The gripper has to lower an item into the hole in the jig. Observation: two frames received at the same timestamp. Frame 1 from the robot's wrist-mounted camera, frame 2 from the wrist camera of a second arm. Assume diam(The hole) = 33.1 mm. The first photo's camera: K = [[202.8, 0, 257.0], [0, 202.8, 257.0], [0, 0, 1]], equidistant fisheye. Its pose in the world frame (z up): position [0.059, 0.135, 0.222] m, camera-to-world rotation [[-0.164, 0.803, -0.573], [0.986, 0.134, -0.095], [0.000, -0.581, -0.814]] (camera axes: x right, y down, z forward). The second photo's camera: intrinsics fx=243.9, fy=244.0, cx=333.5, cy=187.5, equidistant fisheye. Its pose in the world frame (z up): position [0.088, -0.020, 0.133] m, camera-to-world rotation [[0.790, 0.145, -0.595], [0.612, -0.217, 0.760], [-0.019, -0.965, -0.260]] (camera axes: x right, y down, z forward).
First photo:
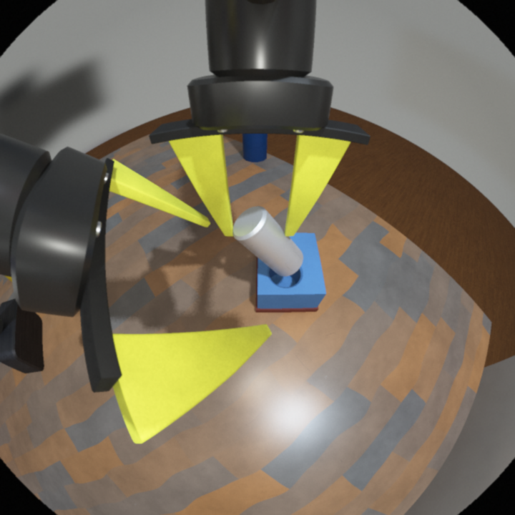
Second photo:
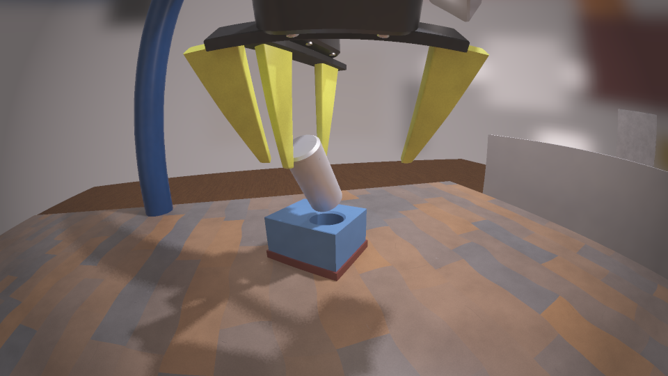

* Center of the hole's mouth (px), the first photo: (285, 272)
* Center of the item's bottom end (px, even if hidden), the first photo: (289, 262)
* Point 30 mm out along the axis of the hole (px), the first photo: (289, 254)
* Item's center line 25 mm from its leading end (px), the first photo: (275, 248)
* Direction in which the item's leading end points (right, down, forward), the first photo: [0.57, 0.48, 0.67]
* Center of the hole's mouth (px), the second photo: (326, 217)
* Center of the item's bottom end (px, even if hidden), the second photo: (326, 199)
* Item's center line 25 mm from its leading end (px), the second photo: (317, 181)
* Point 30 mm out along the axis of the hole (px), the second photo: (325, 187)
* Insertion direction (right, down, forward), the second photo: [0.02, 0.97, 0.26]
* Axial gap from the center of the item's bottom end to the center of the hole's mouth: 17.3 mm
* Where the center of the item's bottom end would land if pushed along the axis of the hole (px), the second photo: (327, 216)
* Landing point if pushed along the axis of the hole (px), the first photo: (286, 271)
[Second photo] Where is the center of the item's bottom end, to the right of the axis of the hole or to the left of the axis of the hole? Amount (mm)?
0.6 mm right
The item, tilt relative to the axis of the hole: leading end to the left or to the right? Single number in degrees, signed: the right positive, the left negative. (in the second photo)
17
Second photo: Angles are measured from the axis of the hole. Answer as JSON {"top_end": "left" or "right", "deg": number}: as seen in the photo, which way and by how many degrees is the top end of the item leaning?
{"top_end": "left", "deg": 17}
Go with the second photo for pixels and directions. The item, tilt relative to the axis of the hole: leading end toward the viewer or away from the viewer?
Away
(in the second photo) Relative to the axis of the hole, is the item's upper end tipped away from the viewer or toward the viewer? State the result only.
Toward
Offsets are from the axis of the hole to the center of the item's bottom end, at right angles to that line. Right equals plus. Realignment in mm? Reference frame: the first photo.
-1.6 mm
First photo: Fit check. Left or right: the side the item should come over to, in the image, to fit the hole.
Left
